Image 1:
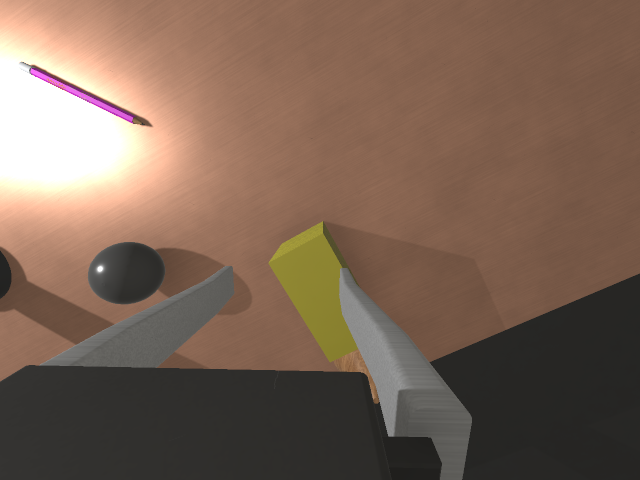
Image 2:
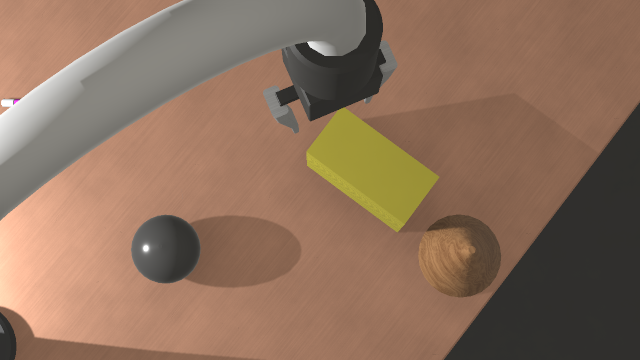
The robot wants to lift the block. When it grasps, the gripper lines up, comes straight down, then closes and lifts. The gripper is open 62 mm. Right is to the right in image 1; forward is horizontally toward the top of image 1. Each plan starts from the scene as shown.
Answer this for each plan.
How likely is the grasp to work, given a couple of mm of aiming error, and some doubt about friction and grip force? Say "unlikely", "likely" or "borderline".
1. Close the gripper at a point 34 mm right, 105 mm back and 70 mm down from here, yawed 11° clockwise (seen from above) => unlikely
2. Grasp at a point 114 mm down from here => unlikely
